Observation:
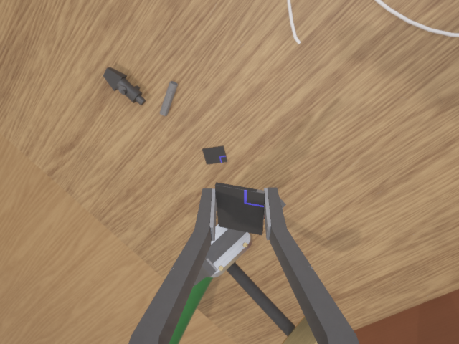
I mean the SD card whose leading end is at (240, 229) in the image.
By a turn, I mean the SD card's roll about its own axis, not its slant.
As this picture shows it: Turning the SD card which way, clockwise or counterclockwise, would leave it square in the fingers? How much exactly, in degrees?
15 degrees counterclockwise
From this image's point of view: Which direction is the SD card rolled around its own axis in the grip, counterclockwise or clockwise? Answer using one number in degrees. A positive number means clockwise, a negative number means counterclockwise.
+15
